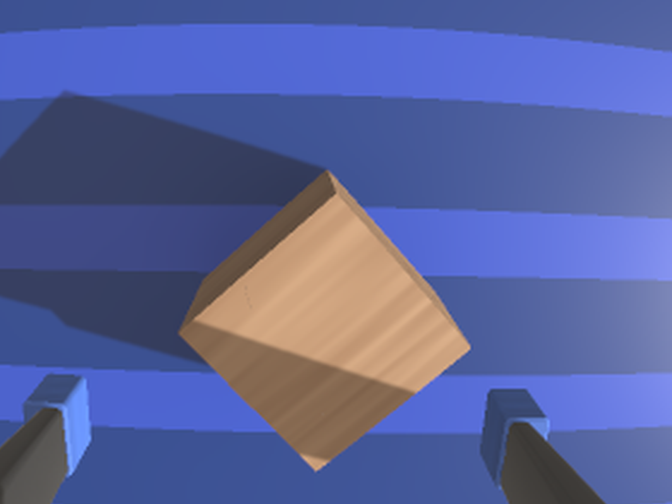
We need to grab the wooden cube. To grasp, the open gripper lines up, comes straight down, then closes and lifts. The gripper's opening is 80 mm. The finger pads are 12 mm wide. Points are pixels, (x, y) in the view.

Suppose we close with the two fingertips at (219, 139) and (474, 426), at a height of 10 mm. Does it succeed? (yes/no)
yes
